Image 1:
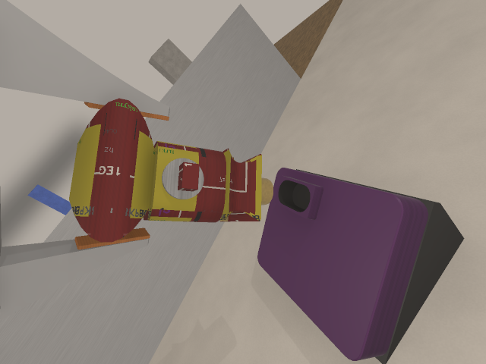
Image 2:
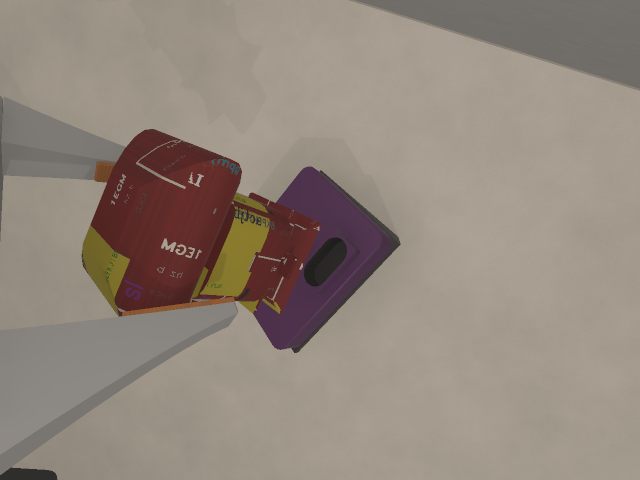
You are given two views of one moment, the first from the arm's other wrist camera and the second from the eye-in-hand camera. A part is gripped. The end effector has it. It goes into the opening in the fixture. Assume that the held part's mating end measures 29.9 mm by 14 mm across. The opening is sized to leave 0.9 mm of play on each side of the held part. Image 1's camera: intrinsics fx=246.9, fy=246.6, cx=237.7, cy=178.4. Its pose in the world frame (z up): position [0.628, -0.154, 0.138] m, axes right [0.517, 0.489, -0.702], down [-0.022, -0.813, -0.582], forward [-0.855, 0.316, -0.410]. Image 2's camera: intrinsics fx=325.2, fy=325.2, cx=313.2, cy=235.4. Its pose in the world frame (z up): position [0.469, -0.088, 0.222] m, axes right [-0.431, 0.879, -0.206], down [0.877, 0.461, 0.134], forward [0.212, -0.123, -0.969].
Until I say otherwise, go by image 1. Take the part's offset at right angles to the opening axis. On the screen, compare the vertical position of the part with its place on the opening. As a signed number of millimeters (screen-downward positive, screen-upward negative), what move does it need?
-1.9 mm

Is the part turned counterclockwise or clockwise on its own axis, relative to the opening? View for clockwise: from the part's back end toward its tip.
Counterclockwise

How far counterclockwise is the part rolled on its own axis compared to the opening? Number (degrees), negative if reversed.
19

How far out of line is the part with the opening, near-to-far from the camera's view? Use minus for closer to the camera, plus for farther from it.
-3.1 mm

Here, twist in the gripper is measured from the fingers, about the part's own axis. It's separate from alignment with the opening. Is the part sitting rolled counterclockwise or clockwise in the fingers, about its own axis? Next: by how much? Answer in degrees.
29 degrees counterclockwise

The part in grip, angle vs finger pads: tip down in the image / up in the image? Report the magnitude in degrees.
0 degrees

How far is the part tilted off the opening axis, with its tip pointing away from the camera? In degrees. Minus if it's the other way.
1

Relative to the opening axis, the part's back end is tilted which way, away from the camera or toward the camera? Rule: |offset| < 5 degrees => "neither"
neither

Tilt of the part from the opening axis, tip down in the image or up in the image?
Up

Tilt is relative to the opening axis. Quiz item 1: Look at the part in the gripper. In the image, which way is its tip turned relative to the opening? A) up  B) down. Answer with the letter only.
A
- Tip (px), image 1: (259, 193)
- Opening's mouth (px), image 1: (292, 195)
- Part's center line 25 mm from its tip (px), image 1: (216, 189)
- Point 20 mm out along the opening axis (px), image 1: (264, 190)
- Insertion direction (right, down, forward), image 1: [0.90, 0.16, 0.41]
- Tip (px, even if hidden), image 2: (293, 259)
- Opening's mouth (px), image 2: (324, 261)
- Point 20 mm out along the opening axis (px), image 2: (304, 257)
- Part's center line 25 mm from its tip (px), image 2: (258, 250)
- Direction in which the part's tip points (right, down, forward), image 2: [0.56, 0.20, 0.80]
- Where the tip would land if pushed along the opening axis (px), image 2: (319, 264)
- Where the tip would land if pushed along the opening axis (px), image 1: (295, 198)

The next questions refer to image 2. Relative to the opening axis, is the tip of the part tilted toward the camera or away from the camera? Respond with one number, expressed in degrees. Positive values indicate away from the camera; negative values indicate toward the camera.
-3

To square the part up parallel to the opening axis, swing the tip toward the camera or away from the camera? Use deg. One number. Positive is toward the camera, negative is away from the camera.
-3

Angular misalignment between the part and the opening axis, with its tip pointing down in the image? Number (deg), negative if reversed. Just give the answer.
0
